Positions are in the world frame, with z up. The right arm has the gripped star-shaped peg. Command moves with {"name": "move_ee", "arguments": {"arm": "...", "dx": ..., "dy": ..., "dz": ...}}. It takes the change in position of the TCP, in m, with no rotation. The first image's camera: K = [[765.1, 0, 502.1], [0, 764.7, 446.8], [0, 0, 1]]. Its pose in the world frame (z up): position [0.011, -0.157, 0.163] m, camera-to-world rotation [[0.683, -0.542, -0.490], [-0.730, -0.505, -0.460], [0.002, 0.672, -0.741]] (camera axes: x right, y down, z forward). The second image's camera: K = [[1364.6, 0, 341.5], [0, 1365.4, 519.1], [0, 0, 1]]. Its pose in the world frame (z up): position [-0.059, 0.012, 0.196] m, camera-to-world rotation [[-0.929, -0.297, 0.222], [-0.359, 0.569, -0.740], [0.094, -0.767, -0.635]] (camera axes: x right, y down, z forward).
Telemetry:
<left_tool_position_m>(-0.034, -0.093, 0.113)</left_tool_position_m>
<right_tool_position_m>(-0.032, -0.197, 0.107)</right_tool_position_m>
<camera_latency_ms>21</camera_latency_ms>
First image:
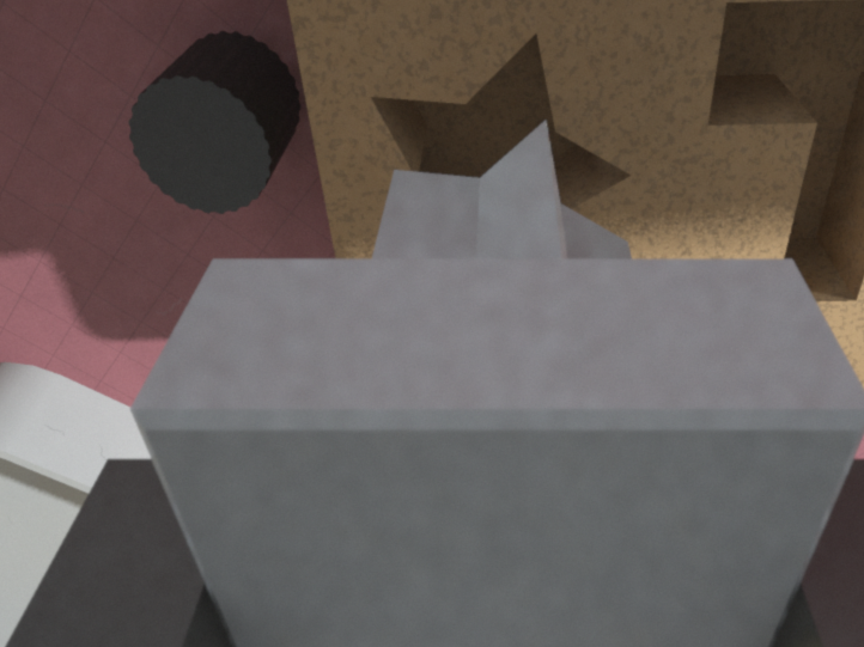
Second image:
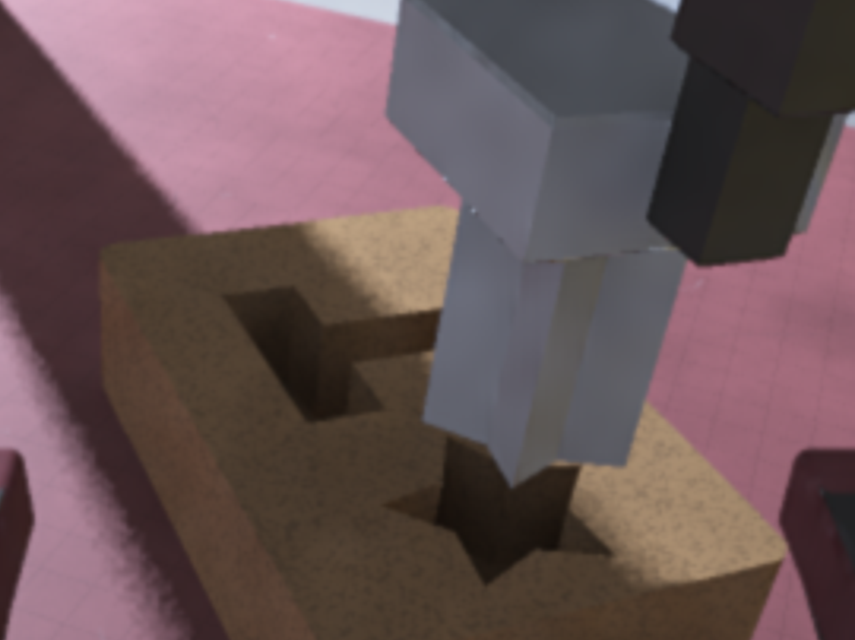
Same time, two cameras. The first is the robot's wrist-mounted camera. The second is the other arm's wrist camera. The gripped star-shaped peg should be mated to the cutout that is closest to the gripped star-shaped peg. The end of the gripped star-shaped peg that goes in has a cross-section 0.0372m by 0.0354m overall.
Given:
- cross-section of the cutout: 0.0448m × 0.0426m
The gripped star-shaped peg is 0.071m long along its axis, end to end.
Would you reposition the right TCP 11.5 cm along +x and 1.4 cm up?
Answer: {"name": "move_ee", "arguments": {"arm": "right", "dx": 0.115, "dy": 0.000, "dz": 0.014}}
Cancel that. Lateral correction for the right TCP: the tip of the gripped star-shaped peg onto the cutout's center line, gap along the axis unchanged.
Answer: {"name": "move_ee", "arguments": {"arm": "right", "dx": 0.001, "dy": 0.003, "dz": 0.000}}
